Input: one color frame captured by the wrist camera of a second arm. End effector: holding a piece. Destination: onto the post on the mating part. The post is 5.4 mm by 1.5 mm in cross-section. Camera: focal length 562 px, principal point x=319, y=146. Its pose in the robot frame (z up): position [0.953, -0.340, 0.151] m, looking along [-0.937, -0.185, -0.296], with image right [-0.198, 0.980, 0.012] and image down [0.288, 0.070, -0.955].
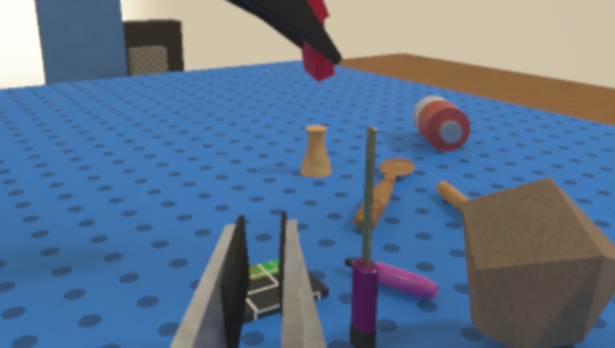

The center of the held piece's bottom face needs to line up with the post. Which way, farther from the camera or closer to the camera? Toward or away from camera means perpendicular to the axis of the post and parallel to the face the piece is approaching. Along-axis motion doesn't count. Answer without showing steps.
closer
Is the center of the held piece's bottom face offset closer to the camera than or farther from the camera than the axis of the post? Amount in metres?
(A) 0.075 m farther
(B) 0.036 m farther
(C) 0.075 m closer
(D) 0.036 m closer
A
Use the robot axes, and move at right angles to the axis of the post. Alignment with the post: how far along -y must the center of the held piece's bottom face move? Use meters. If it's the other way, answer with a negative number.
-0.034
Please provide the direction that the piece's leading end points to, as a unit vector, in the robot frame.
[-0.46, 0.03, -0.89]
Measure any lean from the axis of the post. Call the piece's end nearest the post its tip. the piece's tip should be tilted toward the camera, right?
yes
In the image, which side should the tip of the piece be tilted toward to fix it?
Left
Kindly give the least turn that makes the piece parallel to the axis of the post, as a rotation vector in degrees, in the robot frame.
[-2, -27, 0]
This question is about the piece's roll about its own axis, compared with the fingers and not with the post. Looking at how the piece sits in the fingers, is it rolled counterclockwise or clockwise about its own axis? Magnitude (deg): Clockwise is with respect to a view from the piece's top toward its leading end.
clockwise, 3 degrees
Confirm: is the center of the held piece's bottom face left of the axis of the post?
yes
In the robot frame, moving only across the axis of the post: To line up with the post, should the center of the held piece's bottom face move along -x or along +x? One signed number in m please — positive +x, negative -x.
0.070
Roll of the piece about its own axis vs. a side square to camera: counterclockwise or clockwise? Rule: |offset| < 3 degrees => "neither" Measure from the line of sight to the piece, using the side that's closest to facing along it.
counterclockwise
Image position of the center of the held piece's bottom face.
x=319, y=72
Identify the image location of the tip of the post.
x=371, y=127
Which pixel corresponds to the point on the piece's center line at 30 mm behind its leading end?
x=312, y=19
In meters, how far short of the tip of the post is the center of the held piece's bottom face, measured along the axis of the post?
0.008 m
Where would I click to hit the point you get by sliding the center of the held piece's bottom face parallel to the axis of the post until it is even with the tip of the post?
x=319, y=87
